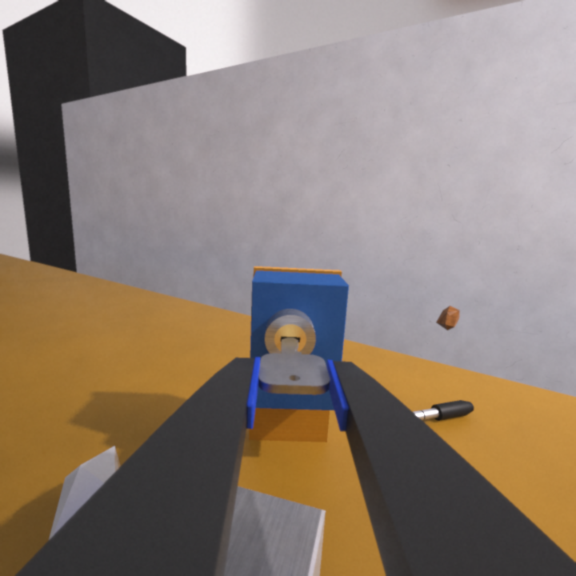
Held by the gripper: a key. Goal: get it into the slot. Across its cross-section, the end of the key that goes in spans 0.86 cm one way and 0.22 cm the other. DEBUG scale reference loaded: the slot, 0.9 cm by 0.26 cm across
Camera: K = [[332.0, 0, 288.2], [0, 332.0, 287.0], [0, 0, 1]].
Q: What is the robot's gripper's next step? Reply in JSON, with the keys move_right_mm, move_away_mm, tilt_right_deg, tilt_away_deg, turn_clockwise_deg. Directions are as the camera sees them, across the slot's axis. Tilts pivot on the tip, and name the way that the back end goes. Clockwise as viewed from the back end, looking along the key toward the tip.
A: {"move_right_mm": -0.1, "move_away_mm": -0.2, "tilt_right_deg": 0, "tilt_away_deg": 0, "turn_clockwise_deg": 0}
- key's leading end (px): (290, 339)
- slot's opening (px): (290, 339)
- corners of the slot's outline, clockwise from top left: (280, 336), (300, 337), (300, 342), (280, 341)
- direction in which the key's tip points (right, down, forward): [-0.02, -0.22, 0.97]
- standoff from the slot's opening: 0.2 mm
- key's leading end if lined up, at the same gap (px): (290, 339)
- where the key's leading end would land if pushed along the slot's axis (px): (290, 339)
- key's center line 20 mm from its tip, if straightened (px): (292, 358)
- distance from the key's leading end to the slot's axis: 0.2 mm
